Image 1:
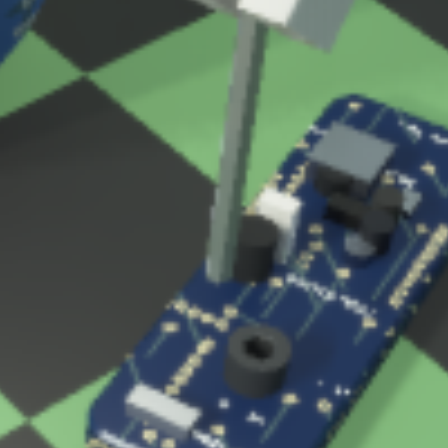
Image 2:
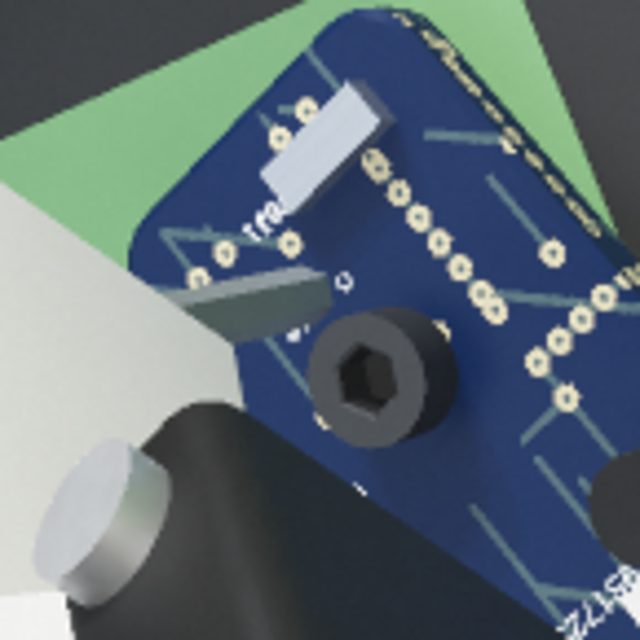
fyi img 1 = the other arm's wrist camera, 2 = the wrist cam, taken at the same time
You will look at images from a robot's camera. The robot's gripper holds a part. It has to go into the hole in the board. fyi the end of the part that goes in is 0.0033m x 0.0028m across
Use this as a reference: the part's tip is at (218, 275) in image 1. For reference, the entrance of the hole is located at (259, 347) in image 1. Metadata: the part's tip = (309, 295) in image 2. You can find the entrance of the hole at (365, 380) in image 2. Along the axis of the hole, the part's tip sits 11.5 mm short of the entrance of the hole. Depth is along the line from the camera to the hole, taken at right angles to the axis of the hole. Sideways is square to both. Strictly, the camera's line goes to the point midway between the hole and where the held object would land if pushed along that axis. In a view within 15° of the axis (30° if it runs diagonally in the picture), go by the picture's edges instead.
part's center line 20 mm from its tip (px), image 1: (238, 133)
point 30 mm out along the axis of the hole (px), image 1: (298, 151)
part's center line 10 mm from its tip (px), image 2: (233, 311)
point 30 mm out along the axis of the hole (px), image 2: (116, 446)
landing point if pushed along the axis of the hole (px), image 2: (394, 278)
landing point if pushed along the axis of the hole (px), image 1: (207, 344)
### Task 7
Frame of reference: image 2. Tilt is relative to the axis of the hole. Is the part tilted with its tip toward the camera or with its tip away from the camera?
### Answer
It's tilted 2° with its tip away from the camera.
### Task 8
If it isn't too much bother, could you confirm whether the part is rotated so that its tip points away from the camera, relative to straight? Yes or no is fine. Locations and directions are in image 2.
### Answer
Yes
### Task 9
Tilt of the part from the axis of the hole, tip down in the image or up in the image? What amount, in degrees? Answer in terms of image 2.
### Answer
0 degrees
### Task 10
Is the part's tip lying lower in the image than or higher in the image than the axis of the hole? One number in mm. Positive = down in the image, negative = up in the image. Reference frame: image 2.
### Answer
-5.2
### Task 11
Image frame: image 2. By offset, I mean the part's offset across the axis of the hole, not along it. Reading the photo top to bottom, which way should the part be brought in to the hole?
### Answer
Toward the bottom
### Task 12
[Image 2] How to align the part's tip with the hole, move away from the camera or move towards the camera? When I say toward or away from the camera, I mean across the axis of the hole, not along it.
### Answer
away
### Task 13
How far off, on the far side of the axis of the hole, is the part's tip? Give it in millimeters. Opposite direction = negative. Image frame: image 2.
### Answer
-3.4
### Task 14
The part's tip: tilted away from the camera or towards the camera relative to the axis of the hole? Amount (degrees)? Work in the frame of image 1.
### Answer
2 degrees towards
